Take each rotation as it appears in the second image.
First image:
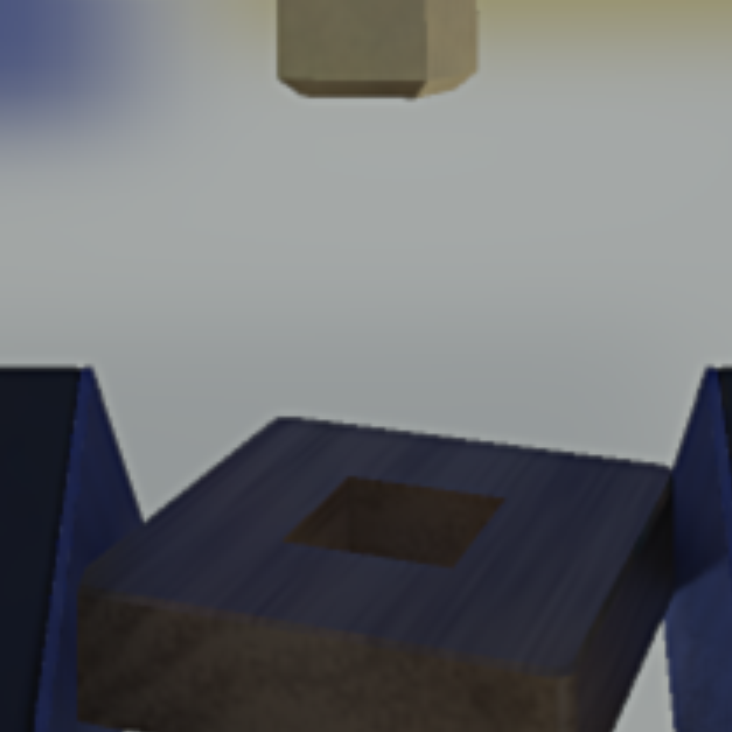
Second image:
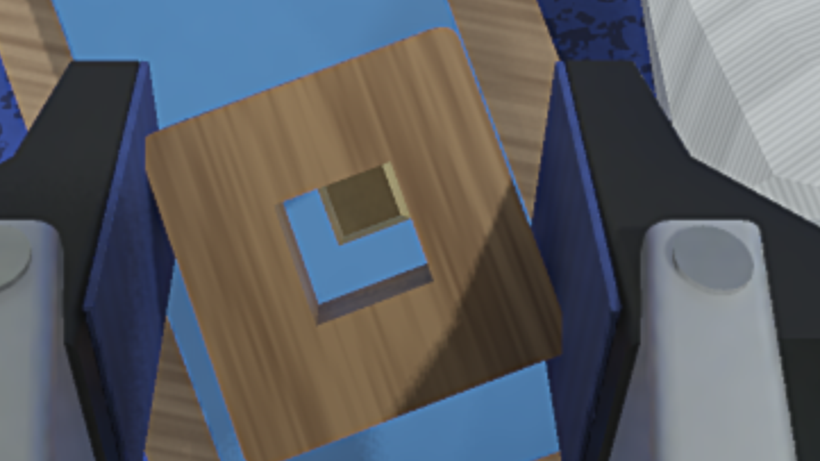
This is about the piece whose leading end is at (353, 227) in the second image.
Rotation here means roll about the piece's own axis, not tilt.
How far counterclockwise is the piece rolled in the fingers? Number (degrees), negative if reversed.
20.1
